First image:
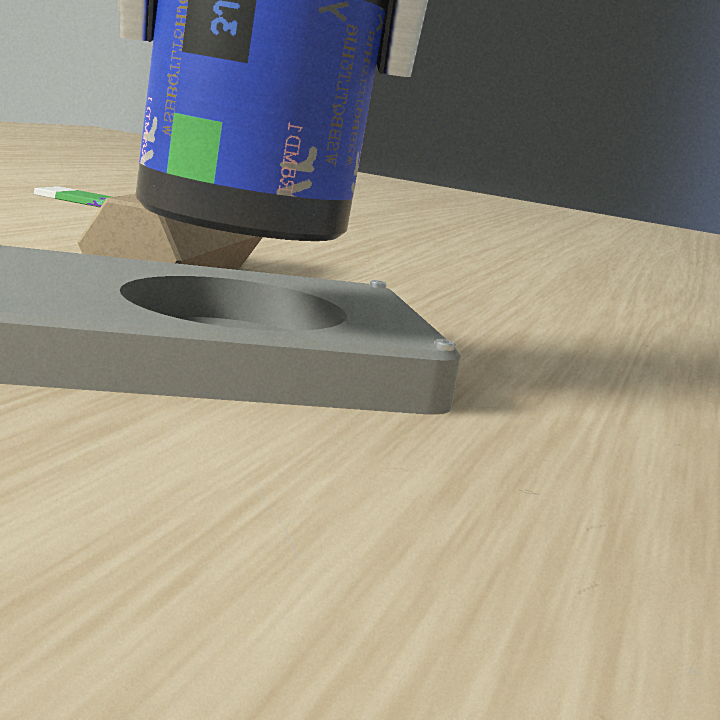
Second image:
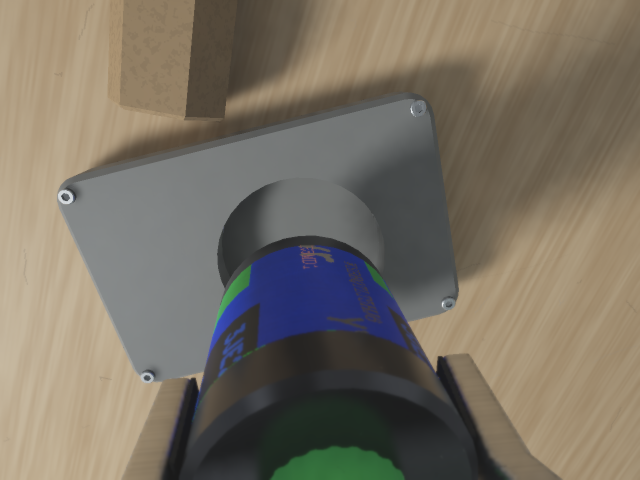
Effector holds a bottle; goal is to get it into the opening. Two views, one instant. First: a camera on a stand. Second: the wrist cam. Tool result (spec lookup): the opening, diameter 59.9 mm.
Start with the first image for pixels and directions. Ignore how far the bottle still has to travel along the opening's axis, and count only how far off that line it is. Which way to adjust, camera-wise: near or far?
Far.
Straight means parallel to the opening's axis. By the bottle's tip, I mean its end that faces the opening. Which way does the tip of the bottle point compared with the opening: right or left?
Left
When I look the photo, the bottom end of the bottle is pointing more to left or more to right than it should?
left
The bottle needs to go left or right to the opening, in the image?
Right
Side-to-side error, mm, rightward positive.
-0.7 mm
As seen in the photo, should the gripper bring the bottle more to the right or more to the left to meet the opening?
It should bring it more to the right.
